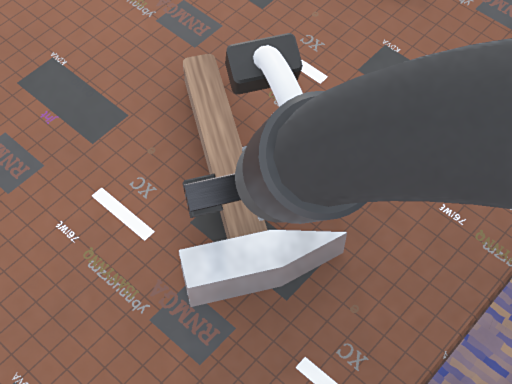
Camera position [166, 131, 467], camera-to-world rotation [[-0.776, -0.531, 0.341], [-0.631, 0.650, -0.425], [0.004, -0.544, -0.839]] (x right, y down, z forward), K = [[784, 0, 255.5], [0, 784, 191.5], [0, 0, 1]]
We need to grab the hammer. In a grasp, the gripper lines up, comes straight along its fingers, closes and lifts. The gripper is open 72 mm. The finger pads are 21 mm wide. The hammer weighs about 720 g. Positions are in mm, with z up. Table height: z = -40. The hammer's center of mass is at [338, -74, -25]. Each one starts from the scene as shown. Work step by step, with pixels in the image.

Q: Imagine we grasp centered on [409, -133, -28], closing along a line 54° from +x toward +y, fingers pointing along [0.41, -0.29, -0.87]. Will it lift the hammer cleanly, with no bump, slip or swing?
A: Open fingertips: [178, 161] and [268, 141]
Their height above the table: 12 mm
Way in: clear.
The fingers overlap it by 18 mm from their tips.
Width at the pads: 27 mm
Once gripped, the pads press on it head-on.
Weight: about 720 g
Center of mass: [247, 252]
That's more twist than the pads can resist.
Answer: No

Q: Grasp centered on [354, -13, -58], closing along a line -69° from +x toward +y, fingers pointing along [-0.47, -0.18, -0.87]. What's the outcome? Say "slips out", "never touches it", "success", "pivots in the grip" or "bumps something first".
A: Open fingertips: [157, 364] and [193, 276]
Their height above the table: -18 mm
Way in: a finger hits the table at [165, 257].
Answer: bumps something first
